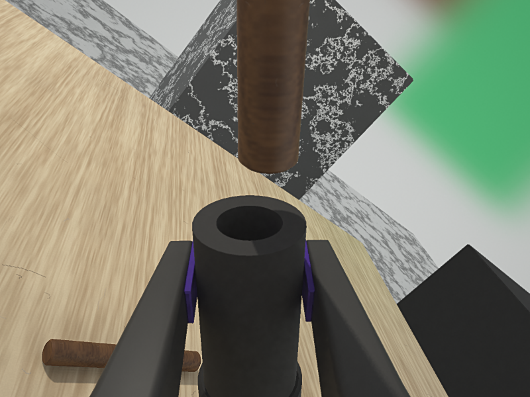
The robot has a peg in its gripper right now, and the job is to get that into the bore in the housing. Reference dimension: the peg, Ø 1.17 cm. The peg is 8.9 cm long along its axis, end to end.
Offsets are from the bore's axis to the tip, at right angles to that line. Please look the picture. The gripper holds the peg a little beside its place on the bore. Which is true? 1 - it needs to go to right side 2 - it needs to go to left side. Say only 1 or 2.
2
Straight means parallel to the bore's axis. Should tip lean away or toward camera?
toward
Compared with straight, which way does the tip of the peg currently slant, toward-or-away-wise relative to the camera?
Away from the camera
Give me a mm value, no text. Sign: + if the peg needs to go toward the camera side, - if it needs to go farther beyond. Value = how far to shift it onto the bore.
5.1
